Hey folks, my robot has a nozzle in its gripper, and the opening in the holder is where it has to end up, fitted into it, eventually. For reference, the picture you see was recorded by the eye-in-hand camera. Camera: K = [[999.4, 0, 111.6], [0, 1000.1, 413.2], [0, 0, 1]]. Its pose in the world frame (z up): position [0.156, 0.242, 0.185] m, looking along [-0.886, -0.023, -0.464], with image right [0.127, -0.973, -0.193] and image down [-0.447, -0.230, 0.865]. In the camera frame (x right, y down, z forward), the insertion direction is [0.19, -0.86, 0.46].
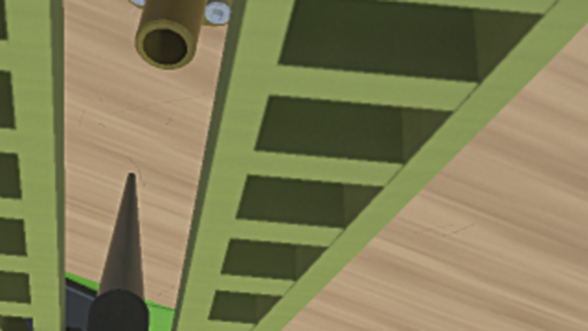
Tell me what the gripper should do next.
Swing the nozzle's back end 4° to the left and 21° further from the camera, pivoting on its tip. Shift the nozzle 8.1 mm nearer to the camera. Then slide it straight in.
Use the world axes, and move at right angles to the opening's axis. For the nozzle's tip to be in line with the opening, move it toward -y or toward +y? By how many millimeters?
0.4 mm -y
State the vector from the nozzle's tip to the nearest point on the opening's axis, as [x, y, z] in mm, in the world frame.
[8.1, -0.4, 0.0]
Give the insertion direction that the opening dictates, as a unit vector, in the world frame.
[0.00, 0.00, -1.00]
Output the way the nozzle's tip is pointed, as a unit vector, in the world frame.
[-0.36, 0.08, -0.93]
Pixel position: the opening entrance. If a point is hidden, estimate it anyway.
[164, 47]
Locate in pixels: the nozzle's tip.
[131, 176]
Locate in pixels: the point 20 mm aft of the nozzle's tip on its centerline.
[125, 240]
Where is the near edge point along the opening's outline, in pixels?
[169, 29]
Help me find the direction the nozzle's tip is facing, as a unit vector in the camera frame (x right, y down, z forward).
[0.06, -0.66, 0.75]
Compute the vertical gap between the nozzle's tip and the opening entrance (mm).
22.3
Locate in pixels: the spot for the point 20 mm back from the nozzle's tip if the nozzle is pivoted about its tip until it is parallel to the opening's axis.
[108, 272]
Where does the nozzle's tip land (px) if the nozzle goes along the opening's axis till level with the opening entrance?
[154, 81]
